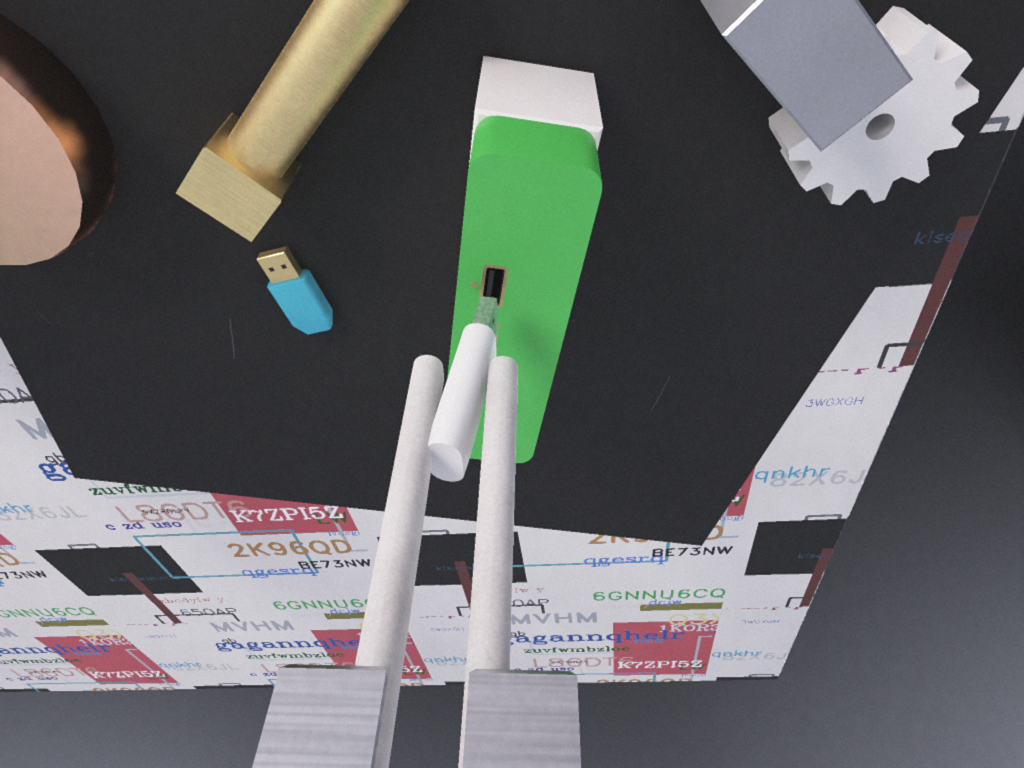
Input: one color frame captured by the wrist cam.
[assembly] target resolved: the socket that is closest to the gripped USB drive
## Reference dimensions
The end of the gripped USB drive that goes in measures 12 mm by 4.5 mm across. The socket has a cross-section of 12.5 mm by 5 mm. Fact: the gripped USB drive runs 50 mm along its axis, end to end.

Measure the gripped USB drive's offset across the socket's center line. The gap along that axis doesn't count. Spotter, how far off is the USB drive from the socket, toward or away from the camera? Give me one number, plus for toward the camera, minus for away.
-3.6 mm
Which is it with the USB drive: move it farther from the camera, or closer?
Move it closer to the camera, 3.6 mm.
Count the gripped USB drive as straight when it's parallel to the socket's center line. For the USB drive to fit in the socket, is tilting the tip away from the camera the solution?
Yes
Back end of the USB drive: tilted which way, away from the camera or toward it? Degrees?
Away from the camera, 5°
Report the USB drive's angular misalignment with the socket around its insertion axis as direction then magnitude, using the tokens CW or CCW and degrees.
CCW 8
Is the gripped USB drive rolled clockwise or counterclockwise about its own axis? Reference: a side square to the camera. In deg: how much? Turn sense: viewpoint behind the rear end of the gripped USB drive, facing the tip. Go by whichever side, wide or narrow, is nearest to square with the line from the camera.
Counterclockwise, 14°
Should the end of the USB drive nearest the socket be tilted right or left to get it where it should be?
left
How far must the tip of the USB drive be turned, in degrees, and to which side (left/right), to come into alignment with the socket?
8 degrees, left
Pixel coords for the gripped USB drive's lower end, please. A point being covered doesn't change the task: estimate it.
[489, 313]
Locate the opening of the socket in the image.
[493, 286]
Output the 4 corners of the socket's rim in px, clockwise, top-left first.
[486, 267], [505, 269], [499, 305], [481, 303]
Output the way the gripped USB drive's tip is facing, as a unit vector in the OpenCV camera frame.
[0.18, -0.74, 0.65]
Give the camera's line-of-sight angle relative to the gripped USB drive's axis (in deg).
44°
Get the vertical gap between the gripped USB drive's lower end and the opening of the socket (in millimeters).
7.3 mm
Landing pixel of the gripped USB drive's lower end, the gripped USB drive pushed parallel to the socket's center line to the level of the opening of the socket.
[491, 296]
